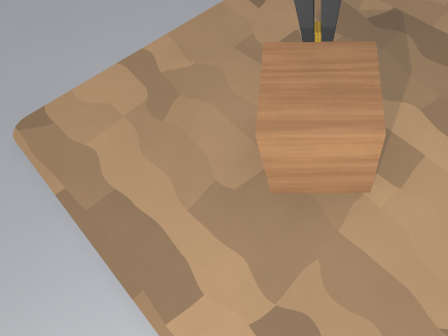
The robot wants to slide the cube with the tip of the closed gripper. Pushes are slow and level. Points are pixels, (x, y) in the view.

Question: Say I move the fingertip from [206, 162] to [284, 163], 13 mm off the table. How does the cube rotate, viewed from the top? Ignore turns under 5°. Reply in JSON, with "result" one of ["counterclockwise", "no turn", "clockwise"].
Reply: {"result": "counterclockwise"}
